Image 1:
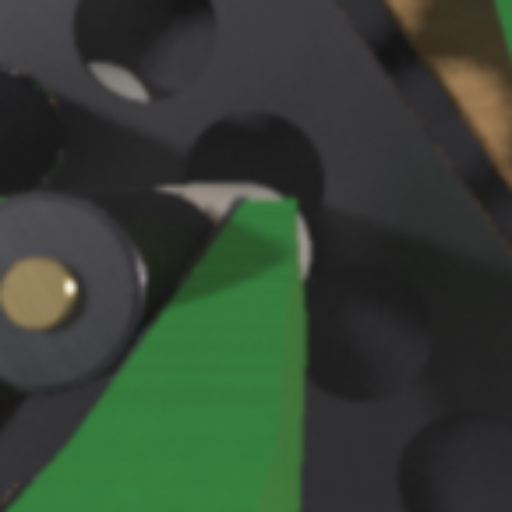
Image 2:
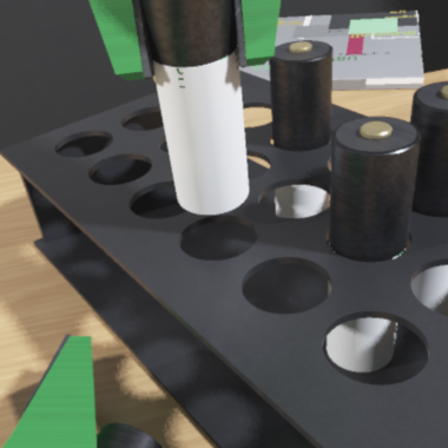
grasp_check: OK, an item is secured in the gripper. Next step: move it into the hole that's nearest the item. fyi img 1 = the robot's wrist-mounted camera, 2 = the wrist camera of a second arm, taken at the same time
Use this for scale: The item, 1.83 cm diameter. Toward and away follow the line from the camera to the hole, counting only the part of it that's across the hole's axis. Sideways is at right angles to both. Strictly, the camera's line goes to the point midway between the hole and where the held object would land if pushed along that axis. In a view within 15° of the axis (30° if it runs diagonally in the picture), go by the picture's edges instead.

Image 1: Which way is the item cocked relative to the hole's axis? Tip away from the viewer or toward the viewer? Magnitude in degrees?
Away, 3 degrees

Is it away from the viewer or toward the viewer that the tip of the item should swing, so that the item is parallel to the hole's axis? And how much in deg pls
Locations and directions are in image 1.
Toward, 3 degrees

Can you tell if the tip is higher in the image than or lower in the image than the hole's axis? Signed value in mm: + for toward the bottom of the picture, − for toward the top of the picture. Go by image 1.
8

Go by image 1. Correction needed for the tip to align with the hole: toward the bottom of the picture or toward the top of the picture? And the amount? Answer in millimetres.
Up, 8 mm

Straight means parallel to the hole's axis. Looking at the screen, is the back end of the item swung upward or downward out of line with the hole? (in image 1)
upward

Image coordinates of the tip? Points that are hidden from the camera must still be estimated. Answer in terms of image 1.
(242, 252)

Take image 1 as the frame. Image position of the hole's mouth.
(253, 182)

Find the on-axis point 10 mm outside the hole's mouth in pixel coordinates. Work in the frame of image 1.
(233, 190)

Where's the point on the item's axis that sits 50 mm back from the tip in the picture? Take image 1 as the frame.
(103, 280)

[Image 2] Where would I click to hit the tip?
(213, 193)

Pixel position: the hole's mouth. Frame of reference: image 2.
(218, 236)

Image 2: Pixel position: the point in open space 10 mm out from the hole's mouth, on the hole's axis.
(213, 202)

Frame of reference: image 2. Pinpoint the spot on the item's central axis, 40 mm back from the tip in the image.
(192, 36)

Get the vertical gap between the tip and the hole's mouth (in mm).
7 mm

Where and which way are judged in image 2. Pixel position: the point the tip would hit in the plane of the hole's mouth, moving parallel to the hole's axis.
(216, 218)

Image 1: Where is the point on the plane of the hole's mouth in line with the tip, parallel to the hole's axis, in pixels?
(256, 244)
